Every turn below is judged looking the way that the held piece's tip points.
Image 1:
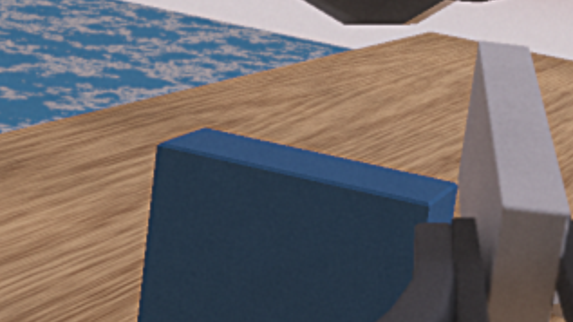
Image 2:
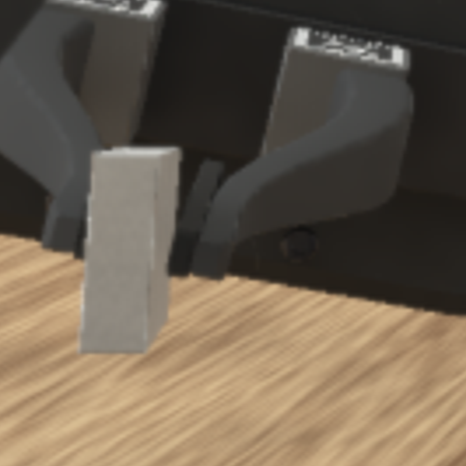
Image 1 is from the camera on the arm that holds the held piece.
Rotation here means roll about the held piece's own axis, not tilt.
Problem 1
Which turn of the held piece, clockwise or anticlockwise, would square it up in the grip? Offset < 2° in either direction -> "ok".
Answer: Anticlockwise

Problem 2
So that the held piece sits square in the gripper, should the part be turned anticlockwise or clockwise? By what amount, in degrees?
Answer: 10° anticlockwise
